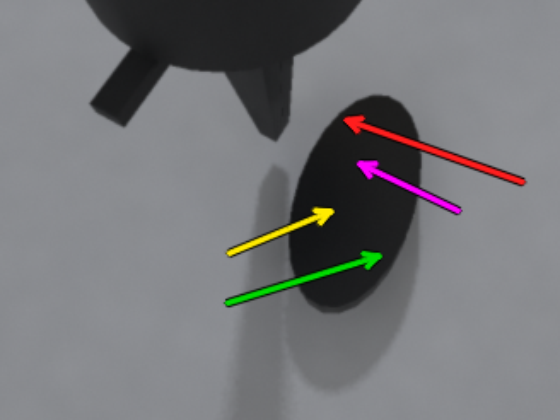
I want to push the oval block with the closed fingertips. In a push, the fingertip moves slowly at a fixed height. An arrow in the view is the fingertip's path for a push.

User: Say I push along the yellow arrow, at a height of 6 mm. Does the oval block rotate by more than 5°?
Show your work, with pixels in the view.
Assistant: The push goes from (229, 253) to (330, 211).
In the view, it goes mostly right.
The center of mass is at (356, 201).
The push's line passes through the center of mass.
Pushing right, through the center of mass, slides it with almost no turn.
Answer: No
